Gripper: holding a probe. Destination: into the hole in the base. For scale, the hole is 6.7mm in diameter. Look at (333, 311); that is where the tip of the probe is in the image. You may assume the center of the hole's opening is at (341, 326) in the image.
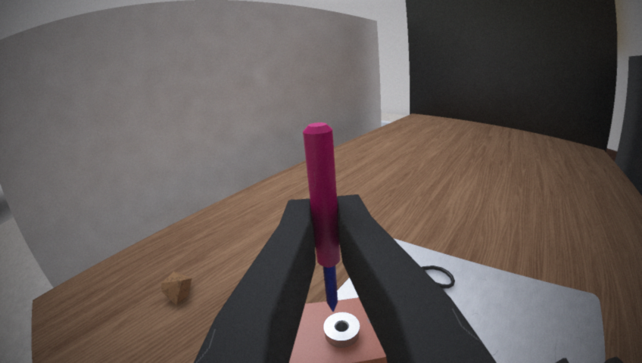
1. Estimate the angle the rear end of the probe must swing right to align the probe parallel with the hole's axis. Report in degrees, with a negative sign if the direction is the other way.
0

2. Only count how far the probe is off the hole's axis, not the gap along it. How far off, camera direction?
3 mm too far from the camera.

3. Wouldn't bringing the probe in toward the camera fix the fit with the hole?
Yes

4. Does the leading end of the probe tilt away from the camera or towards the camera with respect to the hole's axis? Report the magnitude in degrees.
0°

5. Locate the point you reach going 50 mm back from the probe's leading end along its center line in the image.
(326, 236)

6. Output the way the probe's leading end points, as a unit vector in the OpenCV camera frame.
[0.08, 0.90, 0.42]

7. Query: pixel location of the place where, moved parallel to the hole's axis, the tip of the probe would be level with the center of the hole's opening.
(334, 322)
